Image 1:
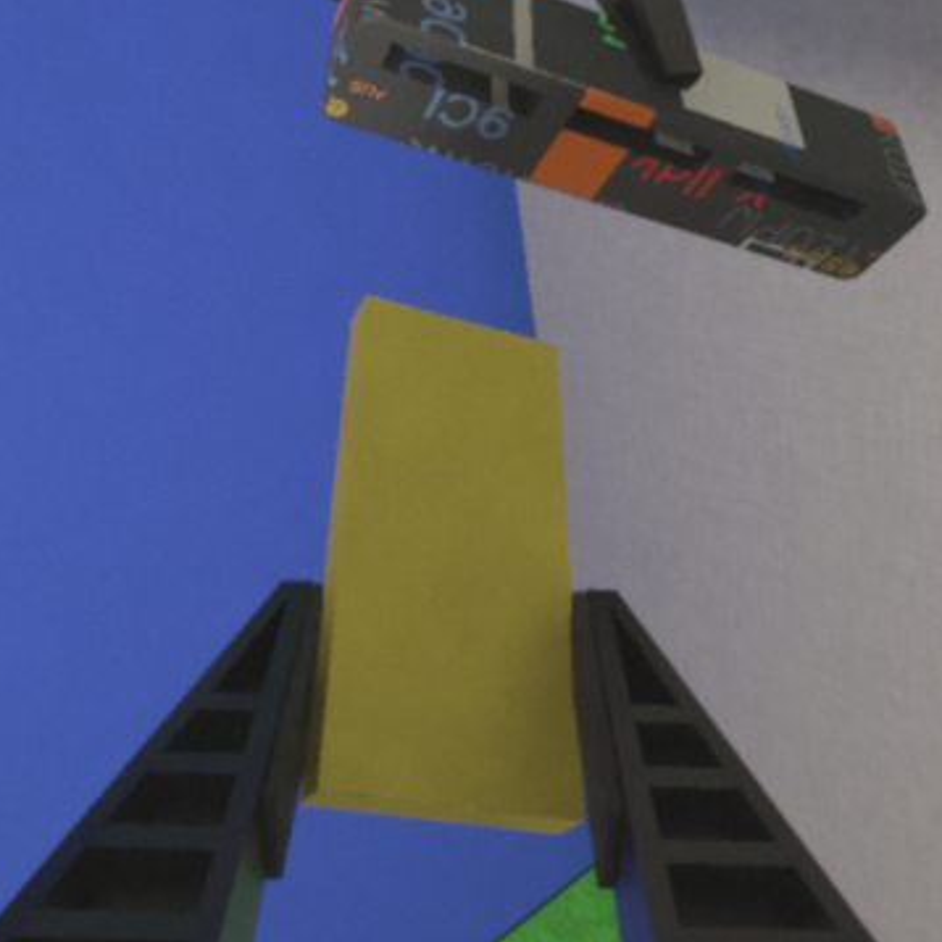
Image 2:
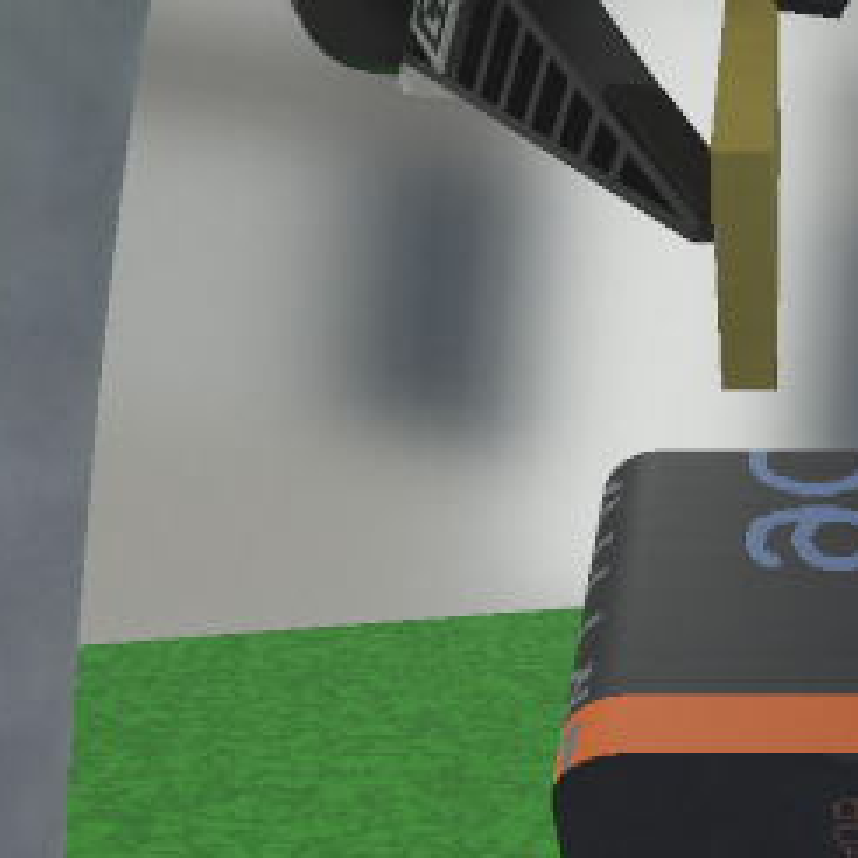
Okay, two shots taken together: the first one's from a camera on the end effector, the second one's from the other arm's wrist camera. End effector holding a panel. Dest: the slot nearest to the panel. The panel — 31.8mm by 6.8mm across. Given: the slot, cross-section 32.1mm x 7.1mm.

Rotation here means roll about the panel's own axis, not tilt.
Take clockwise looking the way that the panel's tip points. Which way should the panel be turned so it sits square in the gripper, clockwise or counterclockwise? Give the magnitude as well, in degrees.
counterclockwise, 21 deg
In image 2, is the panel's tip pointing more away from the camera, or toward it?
toward
